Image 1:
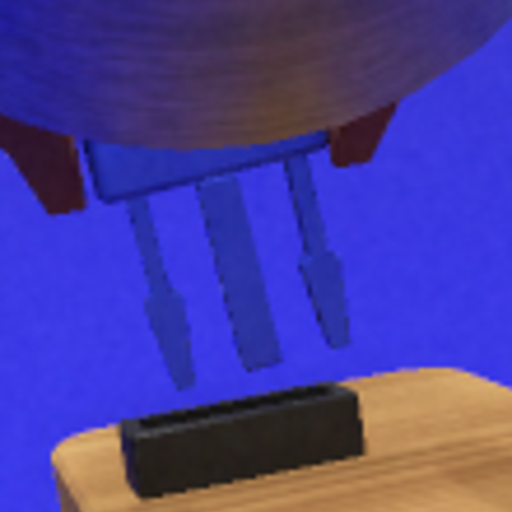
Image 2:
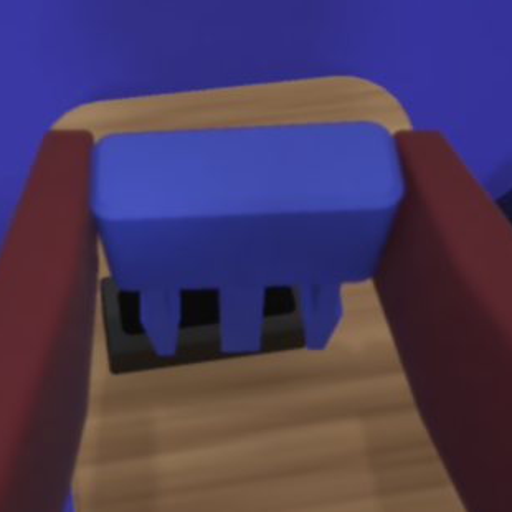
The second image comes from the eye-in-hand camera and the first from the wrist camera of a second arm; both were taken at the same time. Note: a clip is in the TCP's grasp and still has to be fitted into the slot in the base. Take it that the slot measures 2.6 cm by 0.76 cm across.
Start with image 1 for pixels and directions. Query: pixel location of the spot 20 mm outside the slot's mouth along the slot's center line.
[213, 255]

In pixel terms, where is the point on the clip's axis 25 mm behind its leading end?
[213, 168]

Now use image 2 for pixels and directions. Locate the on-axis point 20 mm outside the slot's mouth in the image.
[217, 234]

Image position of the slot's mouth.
[206, 300]

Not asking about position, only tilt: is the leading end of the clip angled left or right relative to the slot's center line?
Right

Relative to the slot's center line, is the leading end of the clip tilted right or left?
Right

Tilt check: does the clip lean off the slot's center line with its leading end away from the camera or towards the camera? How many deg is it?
Away, 3 degrees

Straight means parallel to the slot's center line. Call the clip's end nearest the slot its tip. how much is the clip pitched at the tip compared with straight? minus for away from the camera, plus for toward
-3°

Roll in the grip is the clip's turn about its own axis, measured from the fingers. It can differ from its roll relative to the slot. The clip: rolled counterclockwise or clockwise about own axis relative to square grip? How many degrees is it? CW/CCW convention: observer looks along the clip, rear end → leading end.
0 degrees

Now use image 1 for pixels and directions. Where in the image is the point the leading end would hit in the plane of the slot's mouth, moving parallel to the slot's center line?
[269, 412]

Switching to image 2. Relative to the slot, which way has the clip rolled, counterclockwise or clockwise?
Clockwise

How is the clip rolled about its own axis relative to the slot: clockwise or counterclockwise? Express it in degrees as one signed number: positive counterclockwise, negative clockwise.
-8

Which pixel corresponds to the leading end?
[238, 328]

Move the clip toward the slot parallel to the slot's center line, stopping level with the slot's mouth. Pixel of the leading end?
[234, 346]

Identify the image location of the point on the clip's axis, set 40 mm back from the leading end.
[241, 177]

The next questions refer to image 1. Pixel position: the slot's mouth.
[236, 406]

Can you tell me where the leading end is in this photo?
[261, 363]

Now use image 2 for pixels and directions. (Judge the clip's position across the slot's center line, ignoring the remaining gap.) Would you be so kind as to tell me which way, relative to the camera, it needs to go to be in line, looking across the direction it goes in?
Away from the camera

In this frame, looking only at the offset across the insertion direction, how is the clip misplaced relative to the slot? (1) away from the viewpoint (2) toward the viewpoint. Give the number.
2

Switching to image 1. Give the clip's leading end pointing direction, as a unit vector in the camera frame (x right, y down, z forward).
[0.24, 0.93, 0.27]

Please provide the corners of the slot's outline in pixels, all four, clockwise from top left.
[135, 420], [321, 384], [337, 392], [144, 430]

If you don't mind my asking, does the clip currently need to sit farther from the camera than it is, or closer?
farther
